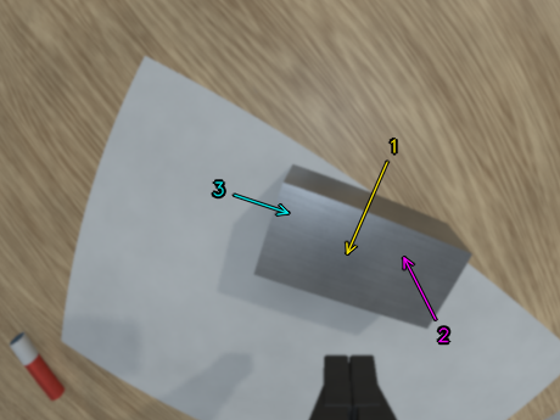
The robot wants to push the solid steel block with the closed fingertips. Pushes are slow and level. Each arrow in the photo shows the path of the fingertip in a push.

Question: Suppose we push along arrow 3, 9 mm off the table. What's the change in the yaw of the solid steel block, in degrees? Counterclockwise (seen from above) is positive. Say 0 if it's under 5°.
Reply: 0
